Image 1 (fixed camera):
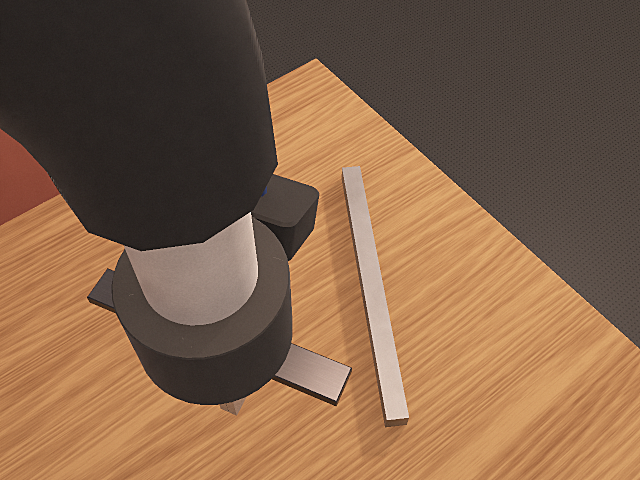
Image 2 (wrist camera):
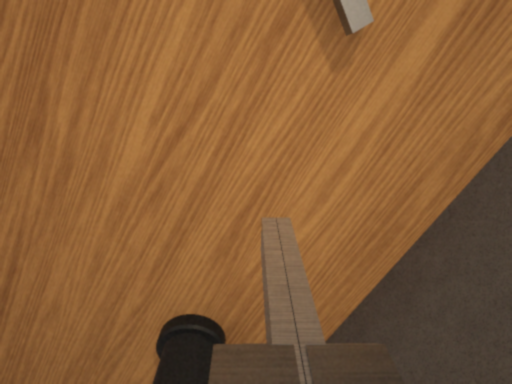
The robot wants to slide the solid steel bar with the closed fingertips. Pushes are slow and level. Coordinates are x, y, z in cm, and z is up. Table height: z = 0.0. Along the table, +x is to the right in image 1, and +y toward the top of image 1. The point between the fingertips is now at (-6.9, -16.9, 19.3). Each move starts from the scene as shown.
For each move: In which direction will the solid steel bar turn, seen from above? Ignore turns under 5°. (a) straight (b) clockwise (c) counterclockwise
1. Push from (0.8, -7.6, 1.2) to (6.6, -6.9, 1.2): c
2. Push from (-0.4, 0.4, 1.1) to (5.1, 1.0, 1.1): c
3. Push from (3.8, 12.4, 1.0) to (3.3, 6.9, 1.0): a
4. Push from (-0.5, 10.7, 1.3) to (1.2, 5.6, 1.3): a
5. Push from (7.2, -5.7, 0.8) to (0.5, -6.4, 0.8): b
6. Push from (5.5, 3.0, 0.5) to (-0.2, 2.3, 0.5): c
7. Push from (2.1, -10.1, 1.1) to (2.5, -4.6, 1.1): a
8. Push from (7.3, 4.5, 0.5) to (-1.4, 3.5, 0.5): c
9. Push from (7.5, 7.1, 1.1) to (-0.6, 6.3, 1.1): c
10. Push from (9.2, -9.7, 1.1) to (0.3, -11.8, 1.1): b
